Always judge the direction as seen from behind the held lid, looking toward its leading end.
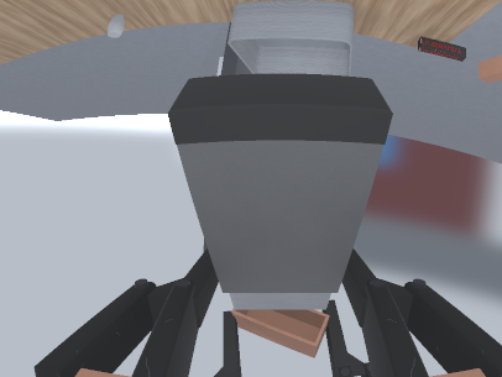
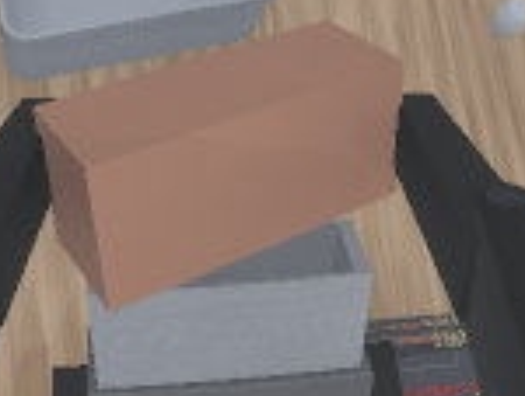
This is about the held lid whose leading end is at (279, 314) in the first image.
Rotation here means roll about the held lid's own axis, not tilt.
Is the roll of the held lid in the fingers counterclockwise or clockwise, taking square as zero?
counterclockwise
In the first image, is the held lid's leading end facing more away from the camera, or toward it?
toward
